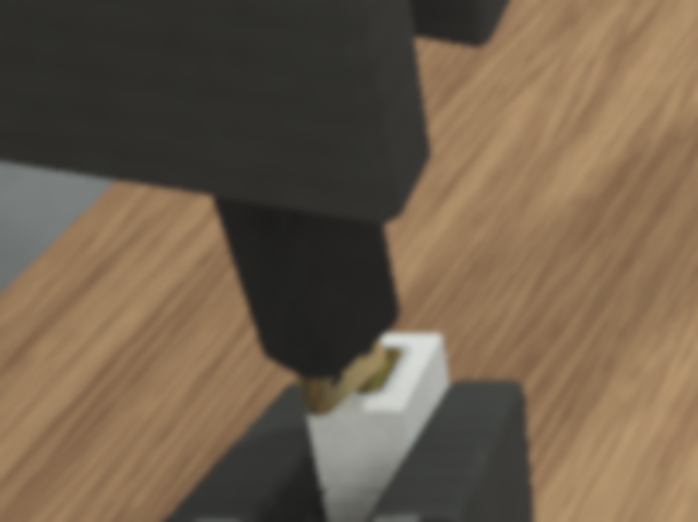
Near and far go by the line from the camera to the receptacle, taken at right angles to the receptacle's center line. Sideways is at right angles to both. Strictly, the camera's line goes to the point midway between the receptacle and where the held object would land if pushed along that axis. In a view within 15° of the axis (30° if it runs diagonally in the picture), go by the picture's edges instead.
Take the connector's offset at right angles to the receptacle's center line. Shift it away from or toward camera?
Away
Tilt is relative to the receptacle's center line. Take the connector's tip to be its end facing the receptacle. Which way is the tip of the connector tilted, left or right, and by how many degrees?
Right, 2.1 degrees
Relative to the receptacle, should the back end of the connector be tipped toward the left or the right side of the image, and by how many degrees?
Toward the right side, 2.1 degrees
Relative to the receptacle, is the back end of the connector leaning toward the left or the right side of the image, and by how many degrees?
Toward the left side, 2.1 degrees
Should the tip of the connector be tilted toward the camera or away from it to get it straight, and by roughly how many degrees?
Toward the camera, 22.0°
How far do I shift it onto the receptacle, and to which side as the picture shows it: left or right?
2.6 mm to the right
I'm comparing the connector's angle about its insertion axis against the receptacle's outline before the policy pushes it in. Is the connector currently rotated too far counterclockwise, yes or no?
No.
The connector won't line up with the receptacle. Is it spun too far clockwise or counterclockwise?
It's spun 28.1° too far clockwise.
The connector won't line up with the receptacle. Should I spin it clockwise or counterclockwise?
Spin it 28.1° counterclockwise.
